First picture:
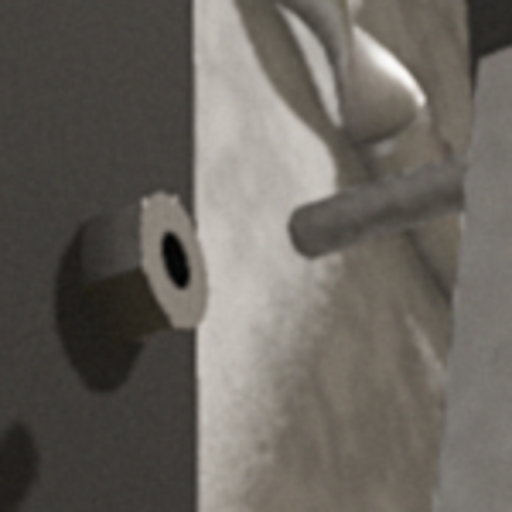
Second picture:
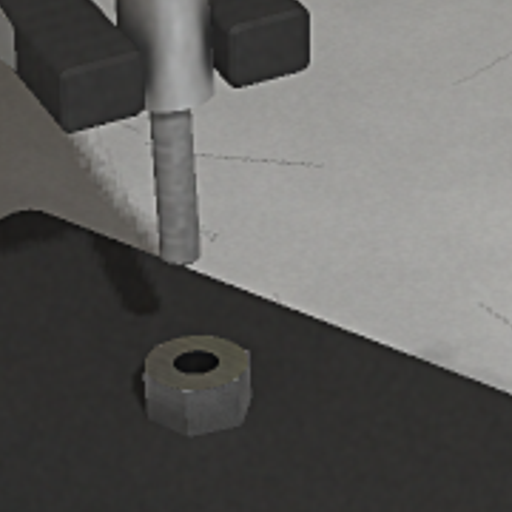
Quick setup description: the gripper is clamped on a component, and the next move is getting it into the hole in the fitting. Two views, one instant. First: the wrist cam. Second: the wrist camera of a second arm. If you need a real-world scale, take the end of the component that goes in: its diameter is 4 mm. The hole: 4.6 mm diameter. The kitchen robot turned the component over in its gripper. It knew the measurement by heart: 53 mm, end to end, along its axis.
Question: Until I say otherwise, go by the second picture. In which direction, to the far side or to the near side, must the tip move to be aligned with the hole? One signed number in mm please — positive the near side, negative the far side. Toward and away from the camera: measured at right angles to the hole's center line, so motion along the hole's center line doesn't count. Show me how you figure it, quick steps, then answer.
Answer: The second picture: tip at (181, 259), hole at (196, 362)
The first picture: tip at (296, 236), hole at (175, 260)
Let g be the gap along the axis, d the offset away from the second picture's camera, and s the offset to the right in the second picture
s ≈ -0.7 mm
In the second picture it looks 10.1 mm out along the axis: 0.86 g + 0.52 d = 10.1
In the first picture it looks 8.8 mm out along the axis: 0.9 g - 0.42 d - 0.08 s = 8.8
Solving: g = 10.6 mm, d = 1.9 mm
Final answer: 1.9
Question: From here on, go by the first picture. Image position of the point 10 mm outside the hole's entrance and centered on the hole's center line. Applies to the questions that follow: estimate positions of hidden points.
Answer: (294, 221)
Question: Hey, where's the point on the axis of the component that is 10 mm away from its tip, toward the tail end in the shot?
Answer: (419, 195)
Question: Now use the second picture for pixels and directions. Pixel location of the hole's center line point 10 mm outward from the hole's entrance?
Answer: (189, 274)
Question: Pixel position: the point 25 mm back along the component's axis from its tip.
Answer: (163, 25)
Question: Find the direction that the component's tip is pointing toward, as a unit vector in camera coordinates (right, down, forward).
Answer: [0.10, 0.93, 0.34]
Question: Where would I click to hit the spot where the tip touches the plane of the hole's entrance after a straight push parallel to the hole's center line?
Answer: (188, 352)
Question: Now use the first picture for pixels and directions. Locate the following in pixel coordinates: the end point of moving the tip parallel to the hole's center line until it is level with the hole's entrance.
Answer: (168, 277)
